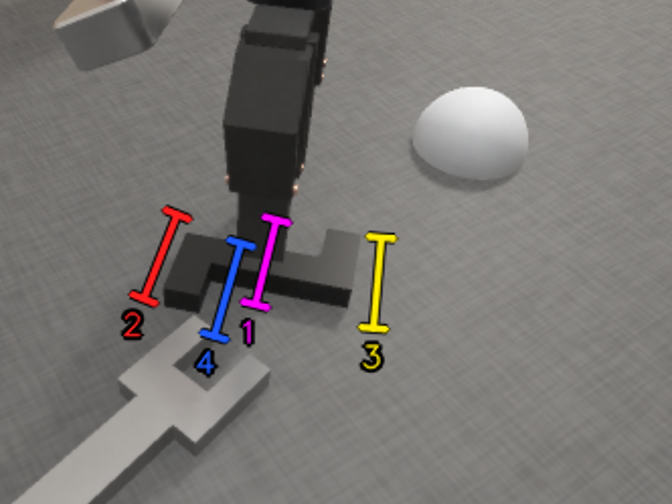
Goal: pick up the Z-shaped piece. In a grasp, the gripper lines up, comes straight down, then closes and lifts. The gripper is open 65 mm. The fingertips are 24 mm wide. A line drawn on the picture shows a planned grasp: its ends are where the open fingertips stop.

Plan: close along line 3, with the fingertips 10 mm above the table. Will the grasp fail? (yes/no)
yes
